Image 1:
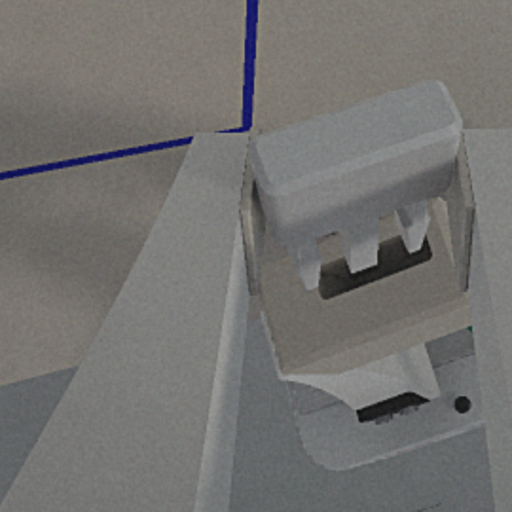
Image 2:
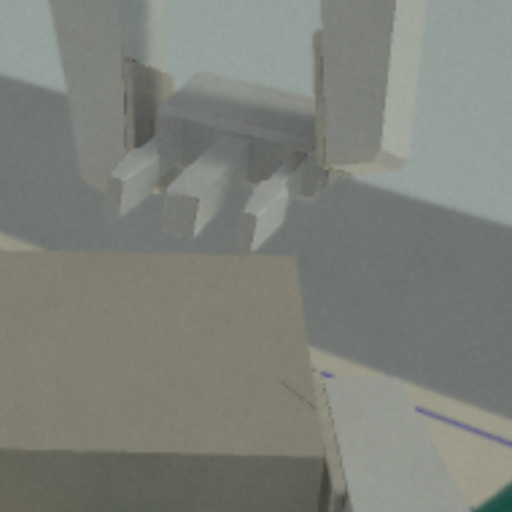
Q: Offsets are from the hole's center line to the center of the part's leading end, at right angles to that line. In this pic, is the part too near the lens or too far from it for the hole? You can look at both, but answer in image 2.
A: Too near

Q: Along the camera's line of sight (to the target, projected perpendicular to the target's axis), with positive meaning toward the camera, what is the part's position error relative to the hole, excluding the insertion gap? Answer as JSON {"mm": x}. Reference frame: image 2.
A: {"mm": 2.6}

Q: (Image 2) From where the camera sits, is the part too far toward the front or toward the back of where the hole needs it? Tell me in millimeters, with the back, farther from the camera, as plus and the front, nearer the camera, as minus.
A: -2.6 mm

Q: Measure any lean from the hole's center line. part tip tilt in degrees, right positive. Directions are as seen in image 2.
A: -20

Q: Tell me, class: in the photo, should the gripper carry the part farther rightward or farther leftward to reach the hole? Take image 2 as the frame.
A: It should carry it farther leftward.

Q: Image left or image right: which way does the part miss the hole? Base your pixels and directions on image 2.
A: Image right

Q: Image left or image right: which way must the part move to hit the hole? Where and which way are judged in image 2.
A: Image left

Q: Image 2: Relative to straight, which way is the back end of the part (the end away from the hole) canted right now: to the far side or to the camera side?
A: Far side

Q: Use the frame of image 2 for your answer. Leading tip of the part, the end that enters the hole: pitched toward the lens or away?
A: Toward the lens

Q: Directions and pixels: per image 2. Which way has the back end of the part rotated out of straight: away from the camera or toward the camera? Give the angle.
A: Away from the camera, 8°
